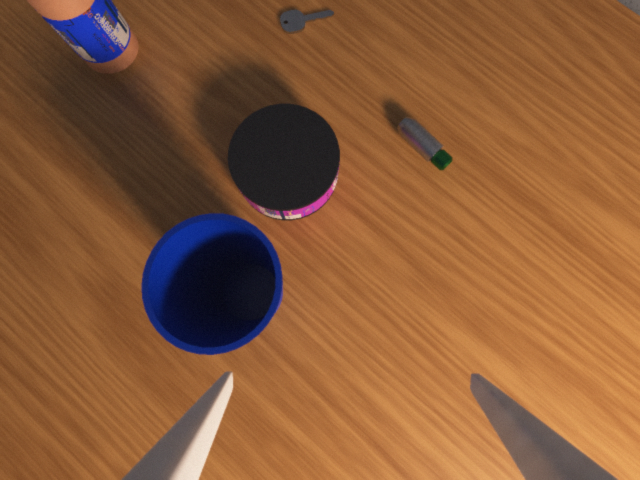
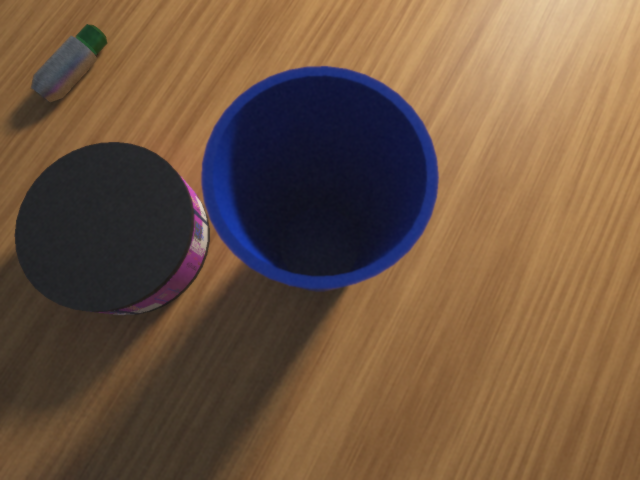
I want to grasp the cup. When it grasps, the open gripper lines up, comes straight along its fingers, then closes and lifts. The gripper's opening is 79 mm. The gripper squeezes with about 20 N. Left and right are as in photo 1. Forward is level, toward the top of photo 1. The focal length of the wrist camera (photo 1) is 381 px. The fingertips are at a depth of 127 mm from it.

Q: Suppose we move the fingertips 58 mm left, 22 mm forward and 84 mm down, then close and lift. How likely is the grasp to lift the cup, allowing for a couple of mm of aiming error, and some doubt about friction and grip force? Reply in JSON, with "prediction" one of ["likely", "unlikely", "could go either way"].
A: {"prediction": "could go either way"}

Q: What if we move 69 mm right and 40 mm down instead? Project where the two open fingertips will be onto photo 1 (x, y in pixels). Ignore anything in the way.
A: [411, 363] and [593, 364]

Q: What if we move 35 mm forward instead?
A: [237, 273] and [463, 274]

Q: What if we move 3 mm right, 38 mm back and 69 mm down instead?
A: [267, 436] and [428, 437]

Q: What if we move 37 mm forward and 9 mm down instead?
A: [242, 271] and [453, 273]

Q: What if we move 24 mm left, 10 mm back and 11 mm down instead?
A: [172, 403] and [393, 405]

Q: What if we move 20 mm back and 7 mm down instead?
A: [235, 436] and [466, 438]

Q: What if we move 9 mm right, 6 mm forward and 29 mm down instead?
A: [271, 352] and [463, 354]
